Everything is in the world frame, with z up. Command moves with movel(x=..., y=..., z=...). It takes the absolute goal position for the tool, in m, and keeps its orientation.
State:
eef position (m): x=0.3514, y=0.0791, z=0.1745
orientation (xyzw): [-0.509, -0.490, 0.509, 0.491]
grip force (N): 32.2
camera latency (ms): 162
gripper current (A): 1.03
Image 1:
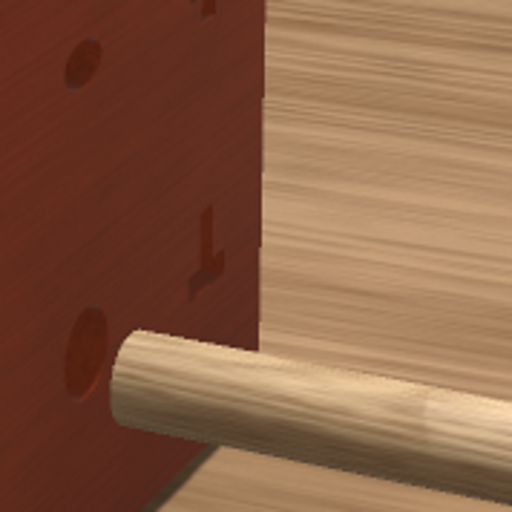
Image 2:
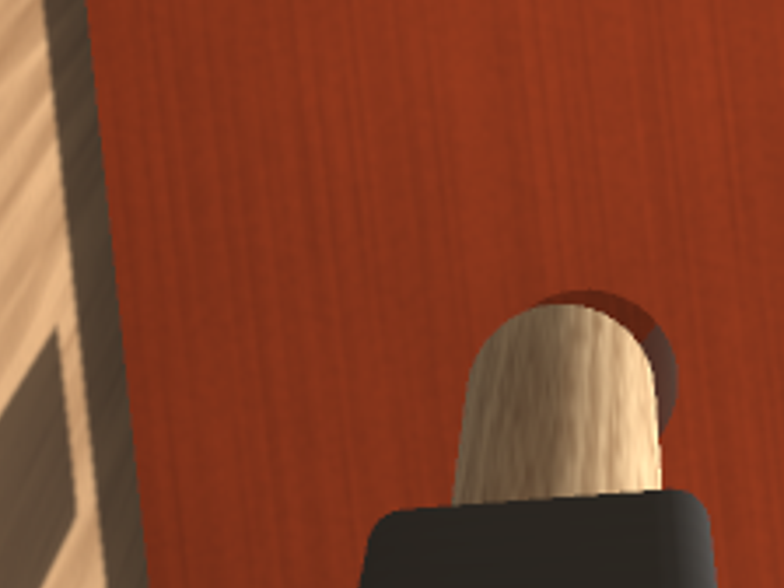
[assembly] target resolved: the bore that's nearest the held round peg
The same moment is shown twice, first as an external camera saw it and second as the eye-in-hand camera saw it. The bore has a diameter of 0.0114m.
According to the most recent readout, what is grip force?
32.2 N
